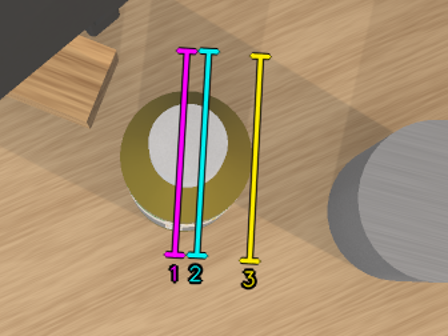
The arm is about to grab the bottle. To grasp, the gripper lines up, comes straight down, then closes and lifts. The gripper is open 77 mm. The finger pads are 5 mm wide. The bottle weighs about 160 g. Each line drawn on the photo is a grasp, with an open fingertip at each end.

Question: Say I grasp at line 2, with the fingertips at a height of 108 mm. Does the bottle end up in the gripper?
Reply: Yes
